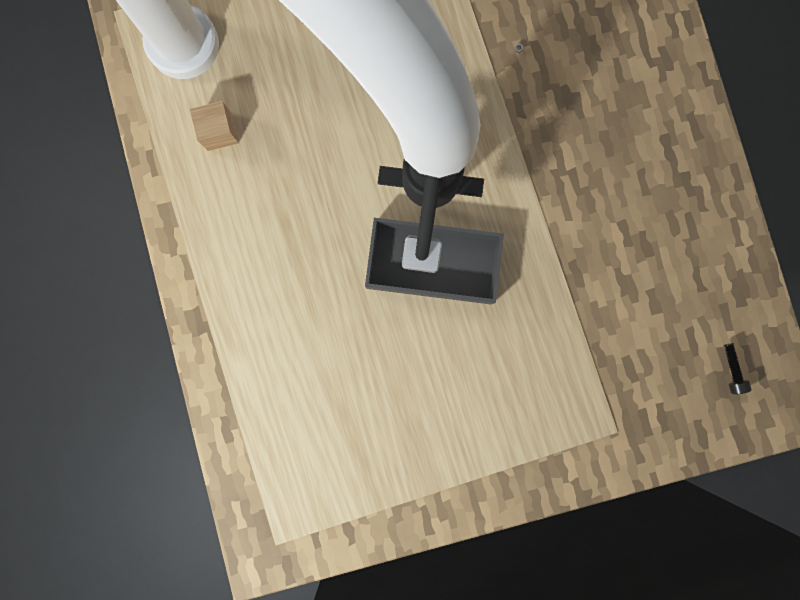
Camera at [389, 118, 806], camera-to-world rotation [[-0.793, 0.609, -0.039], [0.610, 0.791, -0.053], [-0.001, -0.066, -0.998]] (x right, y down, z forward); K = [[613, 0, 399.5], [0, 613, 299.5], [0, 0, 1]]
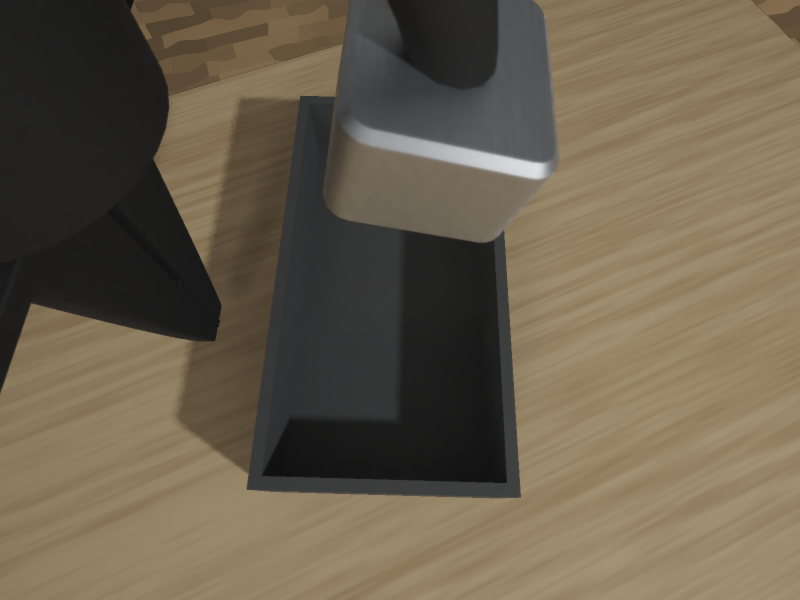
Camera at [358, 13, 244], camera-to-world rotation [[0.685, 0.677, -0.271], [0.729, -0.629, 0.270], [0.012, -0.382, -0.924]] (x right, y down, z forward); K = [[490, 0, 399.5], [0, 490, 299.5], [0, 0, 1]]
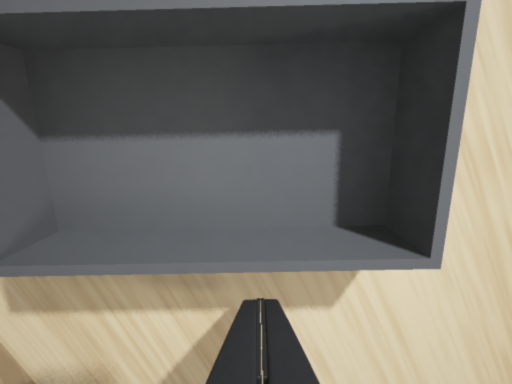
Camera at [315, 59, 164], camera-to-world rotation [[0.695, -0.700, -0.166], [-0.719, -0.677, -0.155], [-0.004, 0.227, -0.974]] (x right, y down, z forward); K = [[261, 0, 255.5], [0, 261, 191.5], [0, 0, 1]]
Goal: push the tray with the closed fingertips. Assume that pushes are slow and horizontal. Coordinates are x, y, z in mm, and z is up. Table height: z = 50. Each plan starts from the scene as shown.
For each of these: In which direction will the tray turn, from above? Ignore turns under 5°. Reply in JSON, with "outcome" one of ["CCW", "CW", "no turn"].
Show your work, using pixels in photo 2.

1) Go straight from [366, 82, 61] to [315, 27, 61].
Center of mass: [392, 288]
Path: [541, 384] to [341, 386]
Looking along the push, its line passes 40 mm left of the center of mass.
Pushing on the left turns it clockwise.
Answer: {"outcome": "CW"}

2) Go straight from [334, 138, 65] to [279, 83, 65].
Center of mass: [392, 288]
Path: [570, 236] to [386, 231]
Looking along the push, its line passes 25 mm right of the center of mass.
Pushing on the right turns it counterclockwise.
Answer: {"outcome": "CCW"}
